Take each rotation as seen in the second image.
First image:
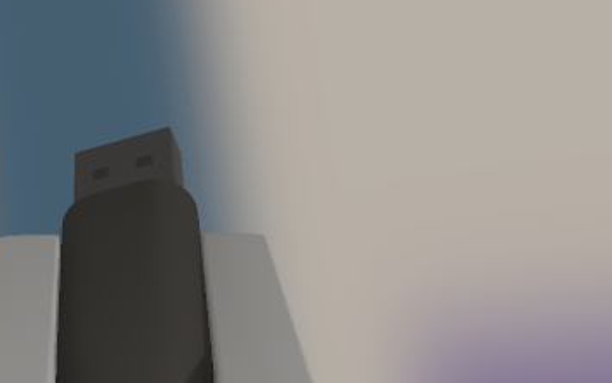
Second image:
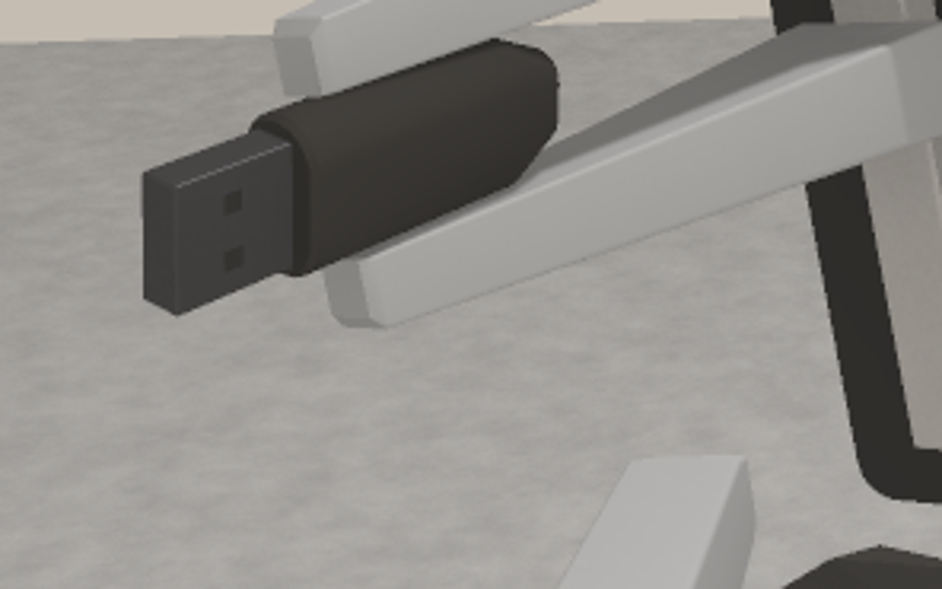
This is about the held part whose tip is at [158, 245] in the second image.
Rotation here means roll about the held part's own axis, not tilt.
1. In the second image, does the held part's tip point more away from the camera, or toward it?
toward

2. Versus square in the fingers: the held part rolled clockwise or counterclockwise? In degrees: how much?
clockwise, 18 degrees
